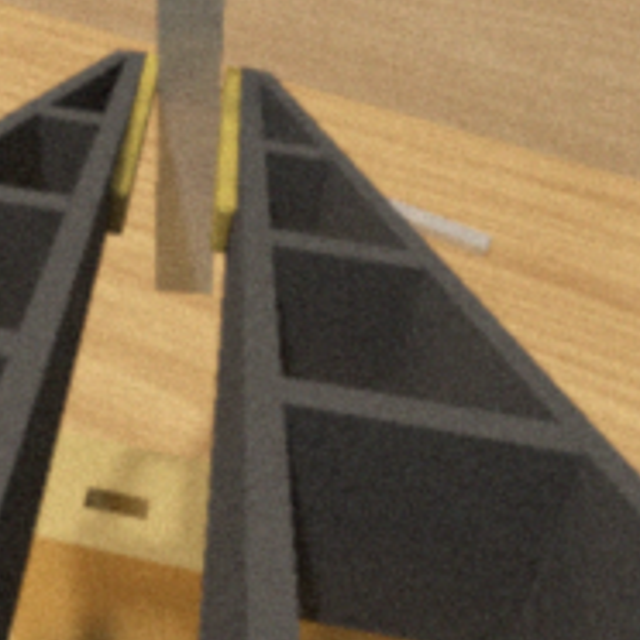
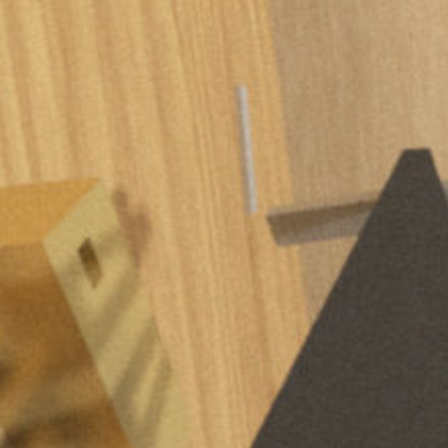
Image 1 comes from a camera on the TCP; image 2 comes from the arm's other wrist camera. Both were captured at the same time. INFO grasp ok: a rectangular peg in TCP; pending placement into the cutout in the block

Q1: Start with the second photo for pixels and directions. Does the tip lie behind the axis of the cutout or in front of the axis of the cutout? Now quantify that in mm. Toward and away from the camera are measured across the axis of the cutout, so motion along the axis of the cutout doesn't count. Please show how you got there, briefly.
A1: The second photo: tip at (271, 227), cutout at (90, 263)
The first photo: tip at (184, 289), cutout at (116, 503)
Let g be the gap along the axis, d the offset away from the second photo's camera, and s the offset downward in the second photo
s ≈ -3.1 mm
In the second photo it looks 29.0 mm out along the axis: 0.86 g + 0.52 d + 0.01 s = 29.0
In the first photo it looks 4.4 mm across the axis (right is positive): 0.64 d + 0.77 s = 4.4
Solving: g = 27.3 mm, d = 10.6 mm
Answer: Behind, 10.6 mm
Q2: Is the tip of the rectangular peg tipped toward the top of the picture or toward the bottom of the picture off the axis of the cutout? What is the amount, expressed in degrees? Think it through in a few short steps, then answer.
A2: Tip at (271, 227)
10 mm back along its center line: (322, 219)
If it were straight, that would be at (324, 222)
The difference has a component of 2.3 px toward the top of the picture
At about 5.52 px/mm, that's 2.3 / 5.52 = 0.4 mm
Its rear end leans asin(0.4 / 10) = 2° that way, so its tip points toward the bottom of the picture
Answer: Down, 2 deg
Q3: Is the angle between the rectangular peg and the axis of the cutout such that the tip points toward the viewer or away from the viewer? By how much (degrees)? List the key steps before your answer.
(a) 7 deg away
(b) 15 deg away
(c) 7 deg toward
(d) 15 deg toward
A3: Tip at (271, 227)
10 mm back along its center line: (322, 219)
If it were straight, that would be at (324, 222)
The difference has a component of 1.4 px toward the viewer
At about 1.05 px/mm, that's 1.4 / 1.05 = 1.3 mm
Its rear end leans asin(1.3 / 10) = 7° that way, so its tip points away from the viewer
Answer: a
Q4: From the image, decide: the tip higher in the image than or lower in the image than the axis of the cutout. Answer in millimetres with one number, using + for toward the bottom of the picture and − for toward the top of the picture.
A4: -3.1
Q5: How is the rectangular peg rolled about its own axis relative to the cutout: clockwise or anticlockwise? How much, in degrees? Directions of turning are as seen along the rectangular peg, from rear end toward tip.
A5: Anticlockwise, 2 deg
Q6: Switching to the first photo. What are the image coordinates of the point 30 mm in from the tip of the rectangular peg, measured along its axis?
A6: (189, 82)
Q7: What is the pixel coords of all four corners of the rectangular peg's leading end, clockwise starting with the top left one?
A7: (159, 283), (209, 286), (209, 295), (158, 291)
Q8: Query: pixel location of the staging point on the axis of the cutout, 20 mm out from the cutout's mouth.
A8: (135, 380)
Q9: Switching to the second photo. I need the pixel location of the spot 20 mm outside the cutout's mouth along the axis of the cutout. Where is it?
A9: (209, 251)
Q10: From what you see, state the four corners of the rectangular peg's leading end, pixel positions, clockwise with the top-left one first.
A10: (267, 210), (278, 237), (275, 244), (264, 216)
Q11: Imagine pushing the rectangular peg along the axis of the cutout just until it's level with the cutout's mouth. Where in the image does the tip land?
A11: (126, 241)
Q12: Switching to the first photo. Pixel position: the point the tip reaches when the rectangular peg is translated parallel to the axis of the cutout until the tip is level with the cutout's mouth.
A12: (156, 451)
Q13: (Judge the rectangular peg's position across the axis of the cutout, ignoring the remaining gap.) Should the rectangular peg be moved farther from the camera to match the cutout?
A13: No
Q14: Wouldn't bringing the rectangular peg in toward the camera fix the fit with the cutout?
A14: Yes
